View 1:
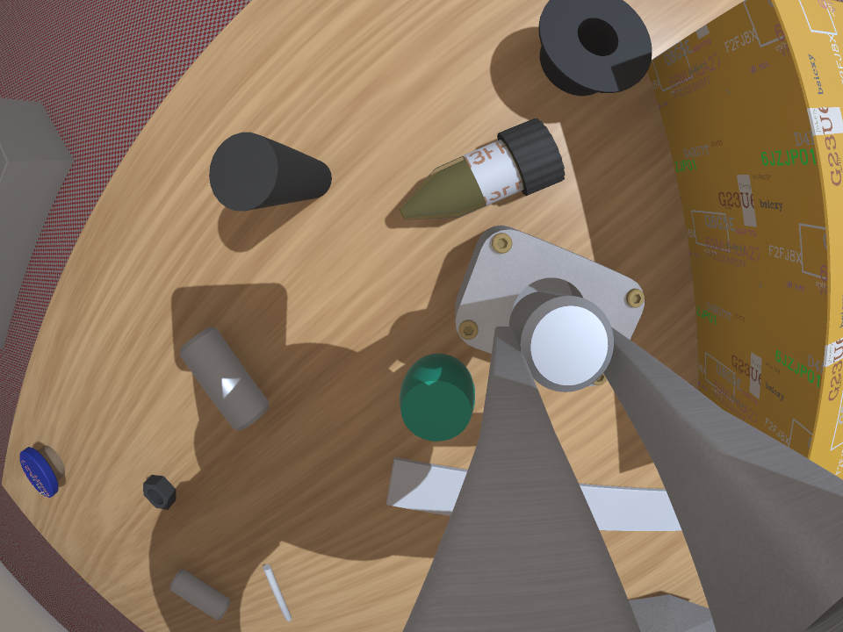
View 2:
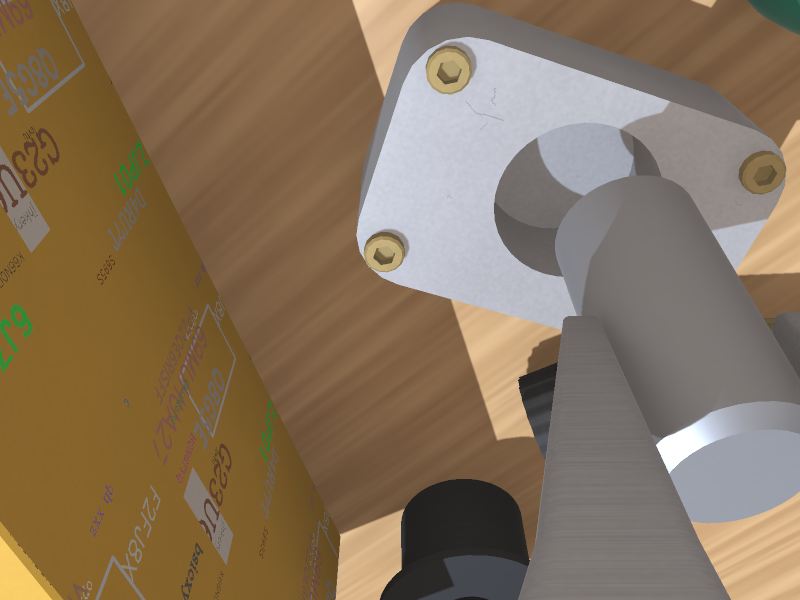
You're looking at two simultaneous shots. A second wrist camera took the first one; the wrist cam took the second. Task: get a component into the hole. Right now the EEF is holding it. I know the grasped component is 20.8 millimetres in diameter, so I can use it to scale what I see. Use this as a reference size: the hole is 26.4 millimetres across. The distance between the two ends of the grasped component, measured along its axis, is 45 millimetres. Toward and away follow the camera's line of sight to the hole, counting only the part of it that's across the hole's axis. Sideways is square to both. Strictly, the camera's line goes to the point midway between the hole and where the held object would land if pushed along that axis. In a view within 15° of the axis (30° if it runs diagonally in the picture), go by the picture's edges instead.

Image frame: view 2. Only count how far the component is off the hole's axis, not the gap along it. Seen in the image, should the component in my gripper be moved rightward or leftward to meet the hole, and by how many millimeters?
Leftward, 4.3 mm
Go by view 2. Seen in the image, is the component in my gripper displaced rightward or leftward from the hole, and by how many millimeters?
Rightward, 4.3 mm
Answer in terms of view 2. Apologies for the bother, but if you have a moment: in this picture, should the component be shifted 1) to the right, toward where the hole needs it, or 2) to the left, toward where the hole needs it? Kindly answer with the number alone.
2
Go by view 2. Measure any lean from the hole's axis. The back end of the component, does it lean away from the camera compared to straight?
Yes
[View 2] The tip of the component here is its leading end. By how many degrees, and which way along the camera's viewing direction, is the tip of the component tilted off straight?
12° toward the camera
